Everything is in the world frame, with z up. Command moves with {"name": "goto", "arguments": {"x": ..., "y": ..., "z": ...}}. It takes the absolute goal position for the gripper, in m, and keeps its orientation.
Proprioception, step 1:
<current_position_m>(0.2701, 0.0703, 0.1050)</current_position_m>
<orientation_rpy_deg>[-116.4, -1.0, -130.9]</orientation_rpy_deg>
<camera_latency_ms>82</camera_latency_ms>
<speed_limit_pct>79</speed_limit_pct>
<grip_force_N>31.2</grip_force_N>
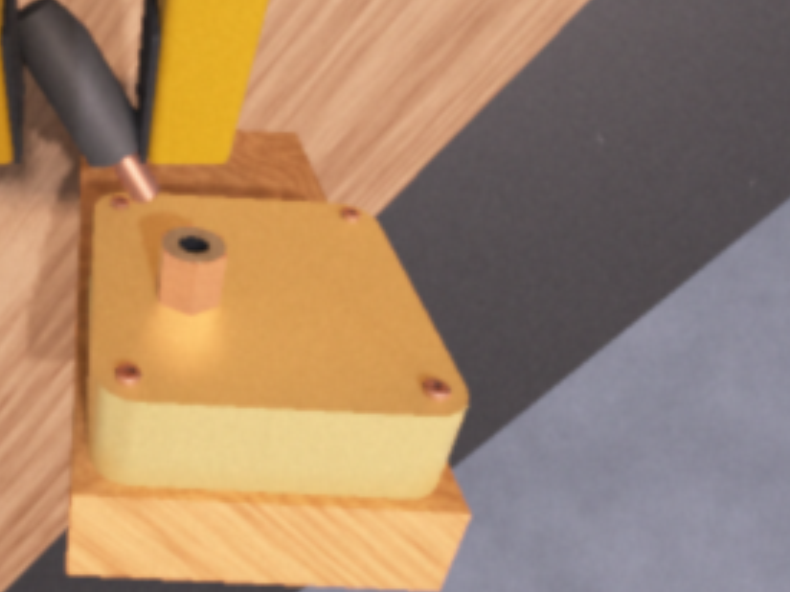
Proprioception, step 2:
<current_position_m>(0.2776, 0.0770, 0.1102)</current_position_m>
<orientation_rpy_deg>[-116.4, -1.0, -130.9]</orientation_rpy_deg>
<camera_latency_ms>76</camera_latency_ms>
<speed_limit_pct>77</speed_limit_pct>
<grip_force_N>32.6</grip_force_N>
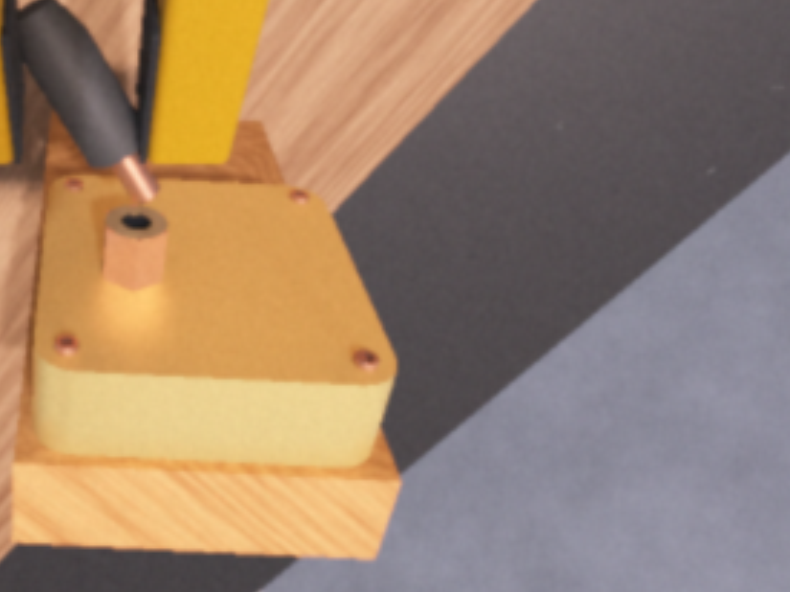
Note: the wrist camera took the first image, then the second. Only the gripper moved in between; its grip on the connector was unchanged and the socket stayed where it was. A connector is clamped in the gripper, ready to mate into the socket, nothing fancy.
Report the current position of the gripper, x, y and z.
(0.2776, 0.0770, 0.1102)
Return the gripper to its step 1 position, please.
{"name": "goto", "arguments": {"x": 0.2701, "y": 0.0703, "z": 0.1050}}
